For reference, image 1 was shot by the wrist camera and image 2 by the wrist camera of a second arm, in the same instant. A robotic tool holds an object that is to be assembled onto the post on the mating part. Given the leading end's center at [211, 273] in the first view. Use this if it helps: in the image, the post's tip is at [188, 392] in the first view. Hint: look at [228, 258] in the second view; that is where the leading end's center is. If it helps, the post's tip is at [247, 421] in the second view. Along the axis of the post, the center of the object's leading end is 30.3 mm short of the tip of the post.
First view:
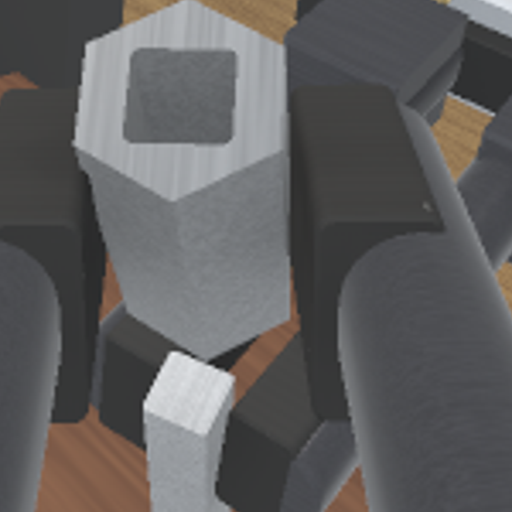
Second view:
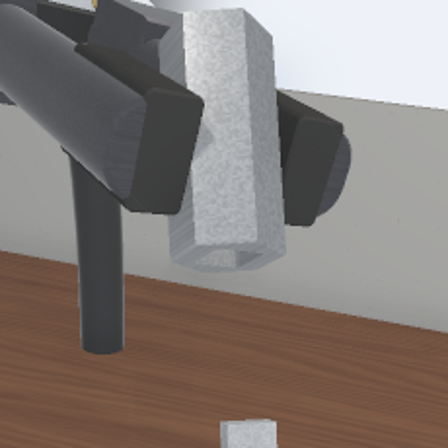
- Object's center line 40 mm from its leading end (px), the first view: [182, 104]
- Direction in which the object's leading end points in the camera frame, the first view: [0.09, 0.51, 0.85]
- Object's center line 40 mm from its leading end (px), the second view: [216, 48]
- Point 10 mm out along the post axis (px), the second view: [245, 369]
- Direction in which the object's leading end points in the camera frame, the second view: [0.06, 1.00, -0.06]
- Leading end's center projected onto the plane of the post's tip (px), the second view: [235, 423]
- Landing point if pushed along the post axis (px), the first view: [210, 388]
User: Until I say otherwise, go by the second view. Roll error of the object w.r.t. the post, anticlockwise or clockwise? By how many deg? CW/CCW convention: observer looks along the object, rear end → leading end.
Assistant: Anticlockwise, 21°
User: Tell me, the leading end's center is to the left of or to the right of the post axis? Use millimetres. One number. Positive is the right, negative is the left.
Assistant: -2
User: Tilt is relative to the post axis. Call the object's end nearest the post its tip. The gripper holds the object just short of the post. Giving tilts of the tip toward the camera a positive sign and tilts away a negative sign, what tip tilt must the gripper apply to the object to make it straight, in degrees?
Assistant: -8°
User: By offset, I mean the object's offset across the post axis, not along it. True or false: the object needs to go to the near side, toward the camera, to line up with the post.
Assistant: False
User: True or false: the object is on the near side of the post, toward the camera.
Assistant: True
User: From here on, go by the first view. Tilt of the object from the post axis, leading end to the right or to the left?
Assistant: Right
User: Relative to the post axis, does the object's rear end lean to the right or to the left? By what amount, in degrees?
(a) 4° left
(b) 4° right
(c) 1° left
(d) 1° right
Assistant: a
